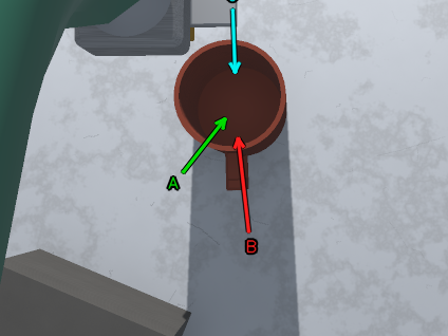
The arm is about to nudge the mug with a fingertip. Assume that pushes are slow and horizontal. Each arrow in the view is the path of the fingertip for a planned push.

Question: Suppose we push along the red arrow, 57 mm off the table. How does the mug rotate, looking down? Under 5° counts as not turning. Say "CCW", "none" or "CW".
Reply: none
